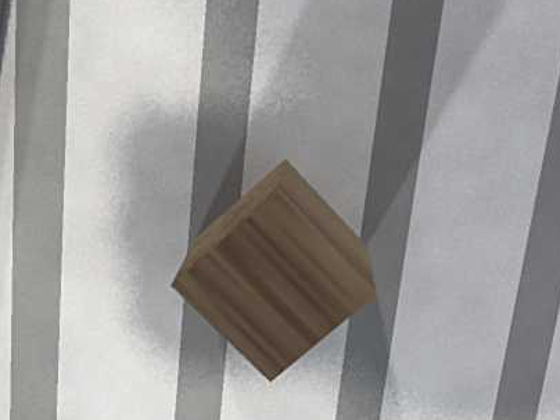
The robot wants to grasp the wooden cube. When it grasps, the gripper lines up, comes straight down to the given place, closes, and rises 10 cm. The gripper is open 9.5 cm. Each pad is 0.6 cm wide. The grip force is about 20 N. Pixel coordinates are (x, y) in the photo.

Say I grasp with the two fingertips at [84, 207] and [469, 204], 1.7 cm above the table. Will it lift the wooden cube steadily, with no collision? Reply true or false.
false
